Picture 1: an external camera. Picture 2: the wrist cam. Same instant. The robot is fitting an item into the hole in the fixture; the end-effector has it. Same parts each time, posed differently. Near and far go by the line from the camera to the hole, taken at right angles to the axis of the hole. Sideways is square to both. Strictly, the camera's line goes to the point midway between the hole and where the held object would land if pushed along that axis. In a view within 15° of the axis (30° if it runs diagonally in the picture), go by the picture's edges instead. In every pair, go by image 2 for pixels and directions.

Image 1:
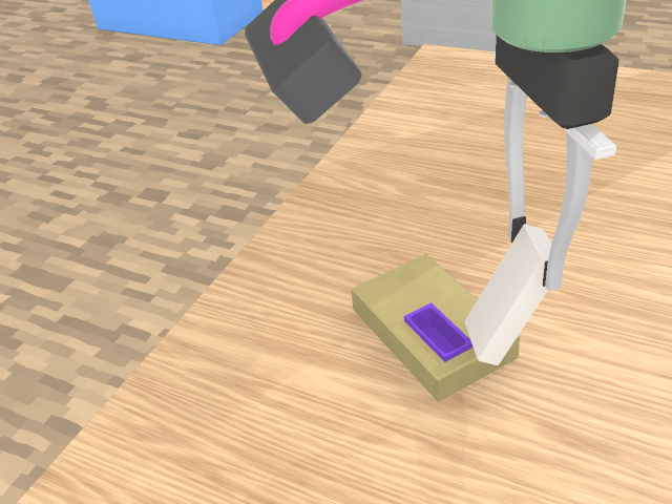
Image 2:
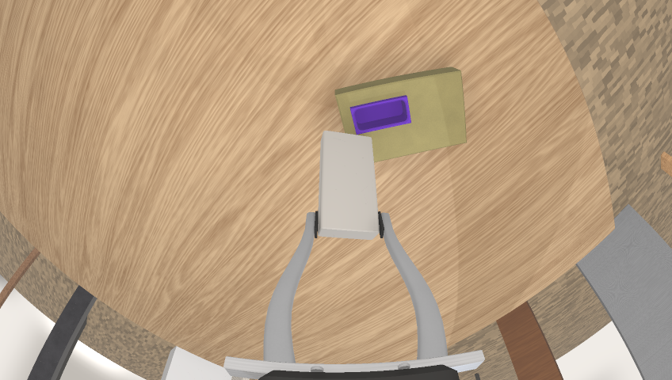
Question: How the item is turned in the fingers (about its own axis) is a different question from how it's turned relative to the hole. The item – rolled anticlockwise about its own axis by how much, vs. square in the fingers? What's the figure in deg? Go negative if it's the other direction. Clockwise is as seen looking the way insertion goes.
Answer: -11
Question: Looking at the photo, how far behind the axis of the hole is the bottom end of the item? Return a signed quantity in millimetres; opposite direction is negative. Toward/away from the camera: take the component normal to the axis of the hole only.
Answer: +9
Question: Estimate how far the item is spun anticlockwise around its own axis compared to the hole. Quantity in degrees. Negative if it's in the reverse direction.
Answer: -26
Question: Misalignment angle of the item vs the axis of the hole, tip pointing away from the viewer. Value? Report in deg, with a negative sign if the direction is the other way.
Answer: -27
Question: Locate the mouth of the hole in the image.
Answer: (381, 115)

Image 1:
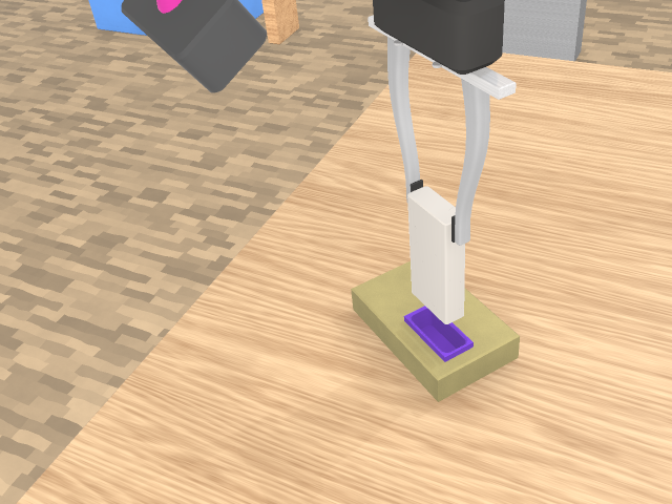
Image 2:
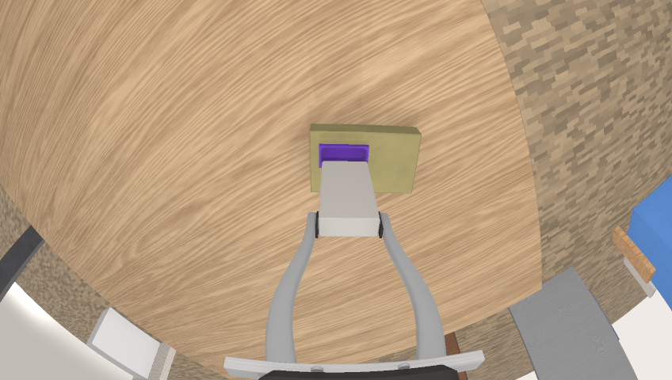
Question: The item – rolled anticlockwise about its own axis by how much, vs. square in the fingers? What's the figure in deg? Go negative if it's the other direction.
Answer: 0
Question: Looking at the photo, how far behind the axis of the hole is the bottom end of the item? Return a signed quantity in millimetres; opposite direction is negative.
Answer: 0
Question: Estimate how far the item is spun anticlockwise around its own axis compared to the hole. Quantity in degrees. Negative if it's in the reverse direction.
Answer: 0
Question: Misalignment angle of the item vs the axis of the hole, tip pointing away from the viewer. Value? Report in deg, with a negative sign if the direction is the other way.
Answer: 0
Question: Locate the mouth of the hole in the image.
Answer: (343, 157)

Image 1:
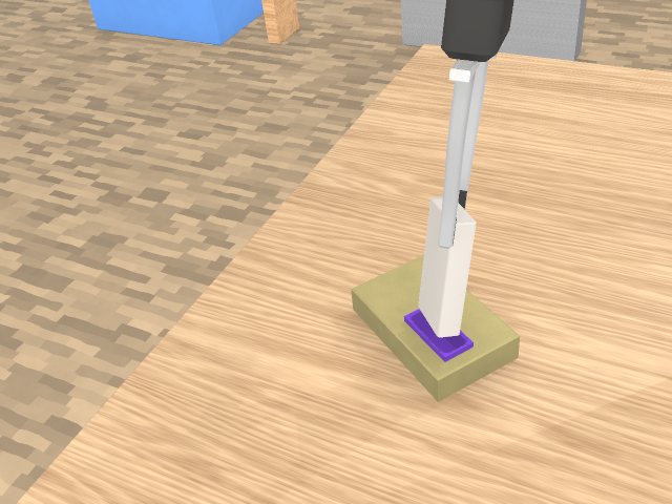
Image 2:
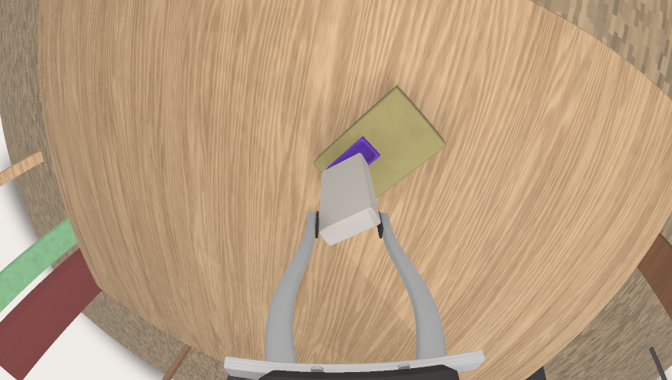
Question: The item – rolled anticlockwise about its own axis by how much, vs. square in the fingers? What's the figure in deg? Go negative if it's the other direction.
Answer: +31
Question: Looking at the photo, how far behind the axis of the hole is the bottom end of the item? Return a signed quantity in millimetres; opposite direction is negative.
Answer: +3
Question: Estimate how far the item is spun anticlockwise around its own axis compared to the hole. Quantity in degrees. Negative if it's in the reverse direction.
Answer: -16
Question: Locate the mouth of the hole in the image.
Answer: (352, 163)

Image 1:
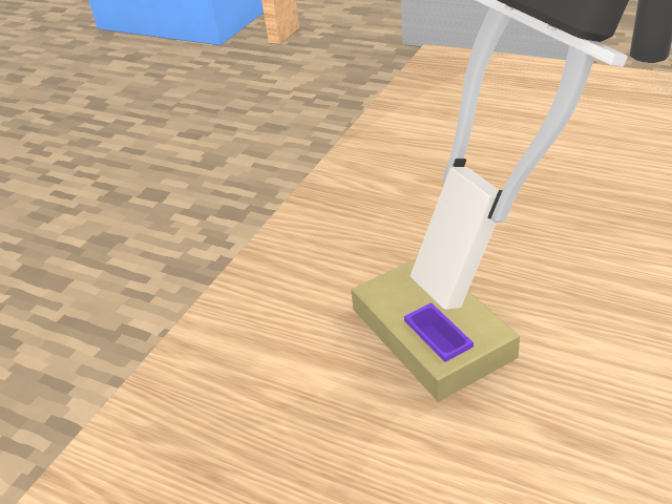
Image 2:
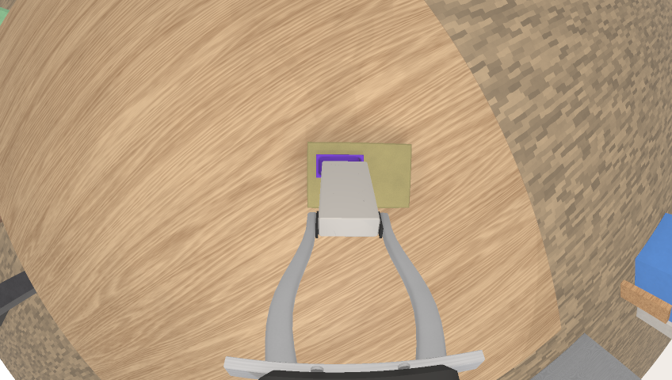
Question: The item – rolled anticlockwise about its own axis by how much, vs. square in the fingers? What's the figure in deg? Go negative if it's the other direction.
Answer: 0
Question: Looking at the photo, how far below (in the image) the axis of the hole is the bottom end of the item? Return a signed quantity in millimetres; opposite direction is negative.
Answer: 0
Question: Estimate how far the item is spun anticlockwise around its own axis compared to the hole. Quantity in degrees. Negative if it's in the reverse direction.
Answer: 0
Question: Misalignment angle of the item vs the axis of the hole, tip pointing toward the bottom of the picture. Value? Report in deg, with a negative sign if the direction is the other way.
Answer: -23
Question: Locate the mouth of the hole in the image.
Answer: (339, 166)

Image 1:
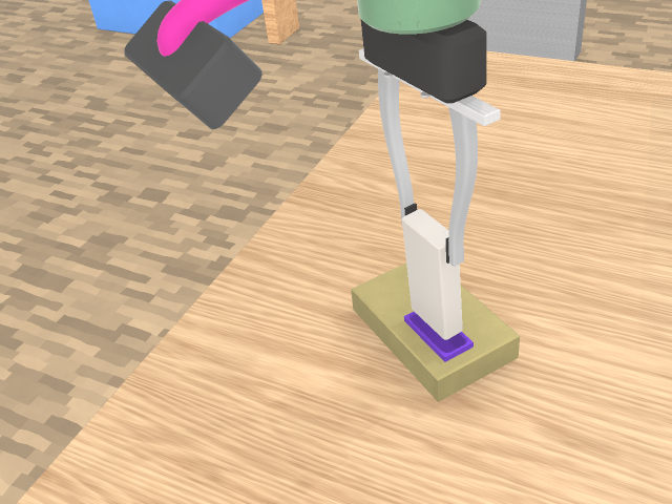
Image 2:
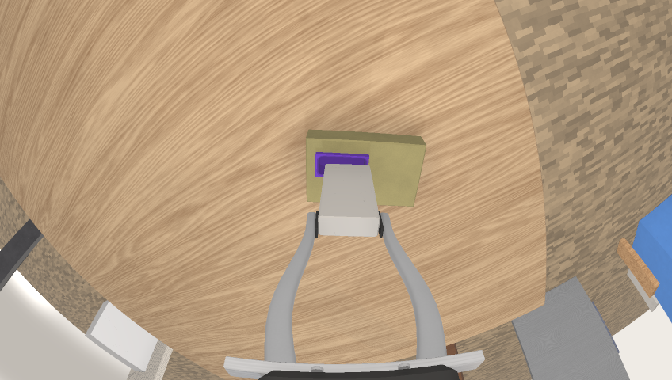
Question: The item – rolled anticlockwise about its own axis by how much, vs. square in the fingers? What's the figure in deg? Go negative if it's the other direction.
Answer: 0
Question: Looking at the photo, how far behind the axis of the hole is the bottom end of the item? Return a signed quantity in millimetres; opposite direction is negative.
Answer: +3
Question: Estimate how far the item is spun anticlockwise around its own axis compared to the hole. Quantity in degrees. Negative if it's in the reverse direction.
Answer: +1
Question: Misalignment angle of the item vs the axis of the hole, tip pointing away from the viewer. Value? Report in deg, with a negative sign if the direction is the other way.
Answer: +3
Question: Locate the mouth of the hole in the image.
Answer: (341, 167)

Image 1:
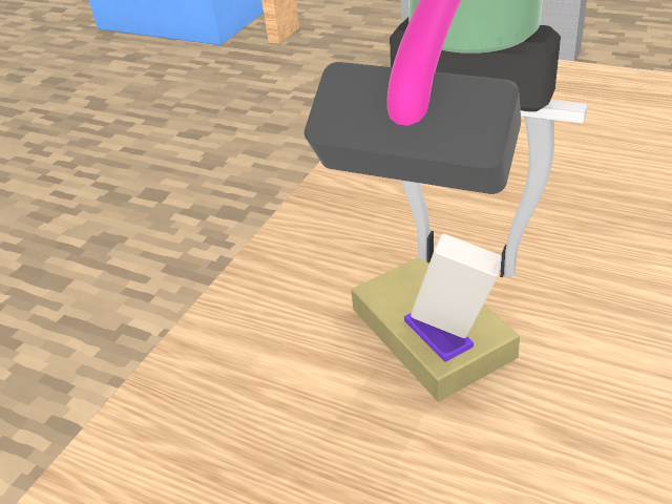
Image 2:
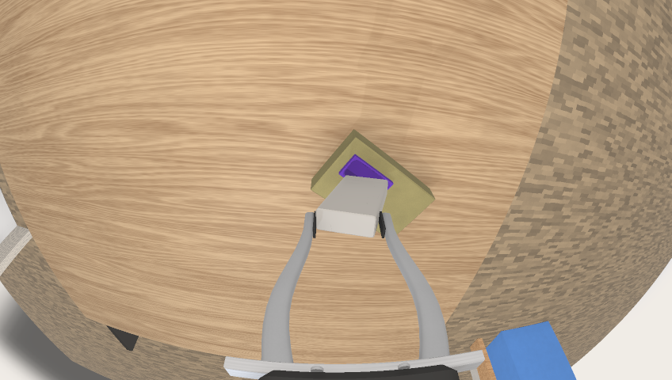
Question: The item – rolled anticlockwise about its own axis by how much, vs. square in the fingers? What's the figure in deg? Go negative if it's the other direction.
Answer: -1
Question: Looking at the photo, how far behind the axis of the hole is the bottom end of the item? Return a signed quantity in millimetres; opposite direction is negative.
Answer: +1
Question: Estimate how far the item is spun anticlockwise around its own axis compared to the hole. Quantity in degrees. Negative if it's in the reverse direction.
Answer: +37
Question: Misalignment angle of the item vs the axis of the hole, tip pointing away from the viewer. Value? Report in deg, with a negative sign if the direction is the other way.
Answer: +16
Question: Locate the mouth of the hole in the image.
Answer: (366, 179)
